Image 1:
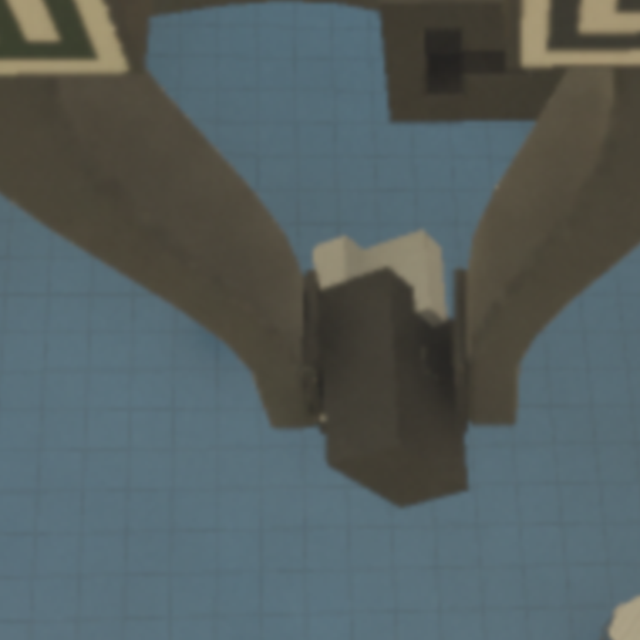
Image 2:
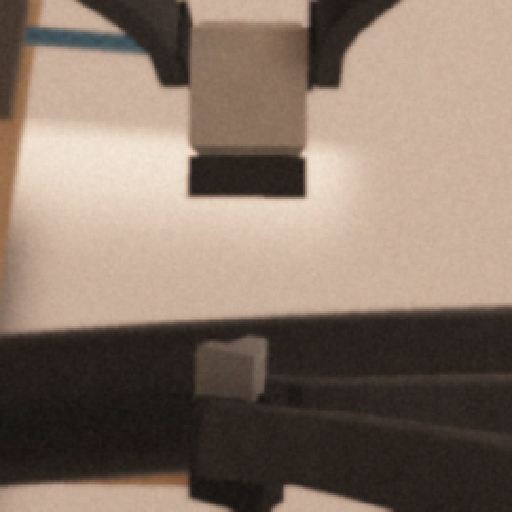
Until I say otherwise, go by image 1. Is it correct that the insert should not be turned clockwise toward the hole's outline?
No

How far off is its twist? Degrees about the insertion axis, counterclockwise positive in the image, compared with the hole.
+27

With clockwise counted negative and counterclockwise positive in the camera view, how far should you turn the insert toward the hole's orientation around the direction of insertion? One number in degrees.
-27°

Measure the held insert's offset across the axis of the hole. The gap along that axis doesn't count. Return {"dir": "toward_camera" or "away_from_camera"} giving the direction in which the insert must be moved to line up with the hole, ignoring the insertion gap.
{"dir": "toward_camera"}

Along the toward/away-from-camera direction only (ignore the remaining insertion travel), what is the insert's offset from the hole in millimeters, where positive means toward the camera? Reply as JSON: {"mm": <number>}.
{"mm": -0.9}

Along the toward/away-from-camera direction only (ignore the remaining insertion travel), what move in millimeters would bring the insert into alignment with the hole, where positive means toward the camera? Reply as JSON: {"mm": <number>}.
{"mm": 0.9}

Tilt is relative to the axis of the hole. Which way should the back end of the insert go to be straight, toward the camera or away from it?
Toward the camera, by 2°.

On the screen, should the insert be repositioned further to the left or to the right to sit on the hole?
It should be repositioned further to the right.

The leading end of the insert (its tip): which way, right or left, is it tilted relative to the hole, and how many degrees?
Left, 4°

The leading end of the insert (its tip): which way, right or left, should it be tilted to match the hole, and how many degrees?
Right, 4°

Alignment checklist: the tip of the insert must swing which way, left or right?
right
